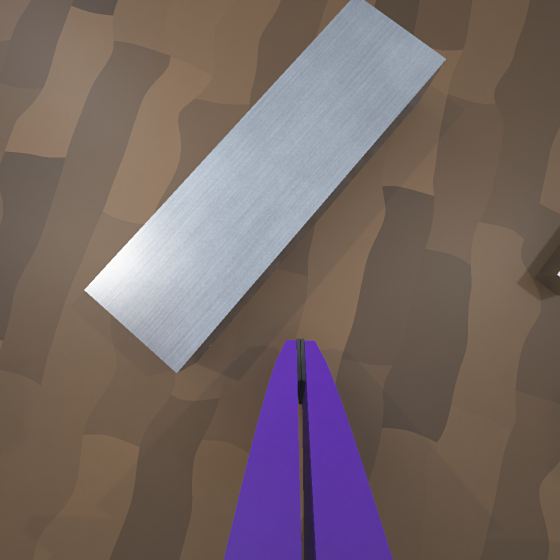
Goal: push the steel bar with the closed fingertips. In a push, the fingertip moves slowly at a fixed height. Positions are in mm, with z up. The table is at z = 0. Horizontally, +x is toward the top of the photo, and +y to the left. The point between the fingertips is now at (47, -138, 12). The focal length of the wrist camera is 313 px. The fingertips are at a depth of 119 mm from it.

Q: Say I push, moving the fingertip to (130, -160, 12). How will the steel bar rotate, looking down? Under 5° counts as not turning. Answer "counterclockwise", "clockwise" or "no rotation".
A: counterclockwise
